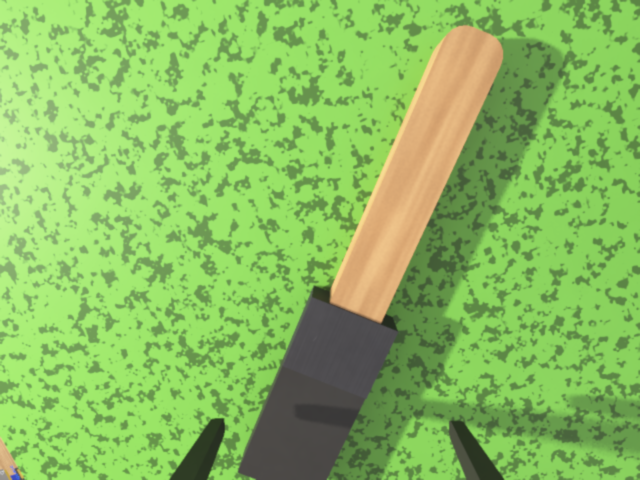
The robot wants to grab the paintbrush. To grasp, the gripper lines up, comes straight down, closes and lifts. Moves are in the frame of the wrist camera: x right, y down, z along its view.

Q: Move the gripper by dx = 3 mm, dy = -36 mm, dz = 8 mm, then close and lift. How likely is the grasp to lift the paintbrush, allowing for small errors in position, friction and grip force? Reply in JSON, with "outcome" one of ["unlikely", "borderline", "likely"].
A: {"outcome": "borderline"}
